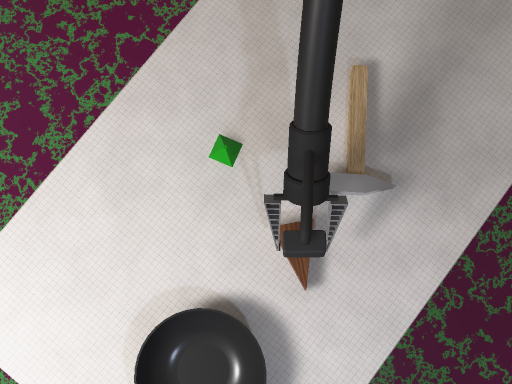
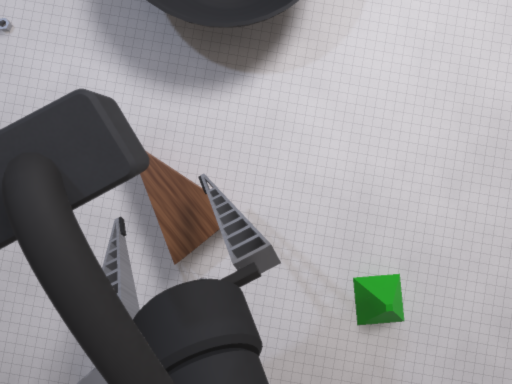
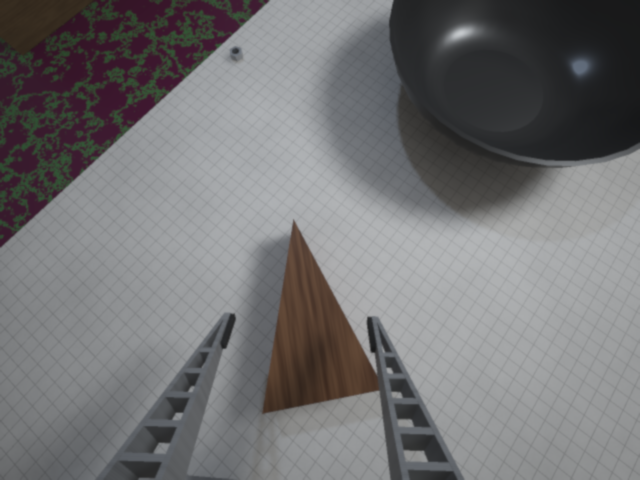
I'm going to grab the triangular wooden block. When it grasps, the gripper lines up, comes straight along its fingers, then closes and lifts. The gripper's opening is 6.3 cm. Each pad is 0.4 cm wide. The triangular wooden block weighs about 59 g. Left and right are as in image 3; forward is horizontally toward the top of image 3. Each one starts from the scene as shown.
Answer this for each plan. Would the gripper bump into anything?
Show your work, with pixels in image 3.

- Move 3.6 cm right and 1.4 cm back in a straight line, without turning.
Path of the gripper's tip: [301, 317] to [376, 348]
Height above the table: 5.3 cm to 5.3 cm
Nothing is in the way.
Answer: No

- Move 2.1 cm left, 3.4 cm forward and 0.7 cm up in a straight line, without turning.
Path of the gripper's tip: [301, 317] to [258, 245]
Height above the table: 5.3 cm to 6.0 cm
Nothing is in the way.
Answer: No
